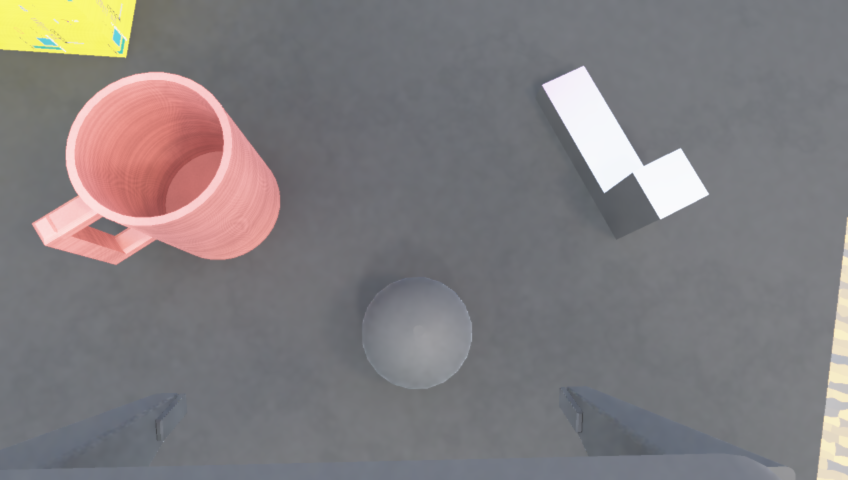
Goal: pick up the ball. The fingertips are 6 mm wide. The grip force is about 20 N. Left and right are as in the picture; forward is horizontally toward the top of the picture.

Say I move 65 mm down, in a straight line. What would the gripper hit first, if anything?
Nothing

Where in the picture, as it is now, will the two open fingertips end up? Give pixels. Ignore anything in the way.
(252, 384) and (511, 379)

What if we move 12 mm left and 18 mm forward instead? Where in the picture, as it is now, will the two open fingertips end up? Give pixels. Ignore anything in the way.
(151, 336) and (516, 332)

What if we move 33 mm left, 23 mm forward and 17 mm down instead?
(108, 321) and (439, 318)

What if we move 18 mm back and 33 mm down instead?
(222, 447) and (532, 440)

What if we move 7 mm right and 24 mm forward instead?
(218, 315) and (577, 312)

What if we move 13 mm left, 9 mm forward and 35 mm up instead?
(66, 377) and (546, 370)

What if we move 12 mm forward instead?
(191, 357) and (556, 352)

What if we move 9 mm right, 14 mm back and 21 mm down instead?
(238, 440) and (569, 433)

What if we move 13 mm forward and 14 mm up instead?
(170, 357) and (571, 352)
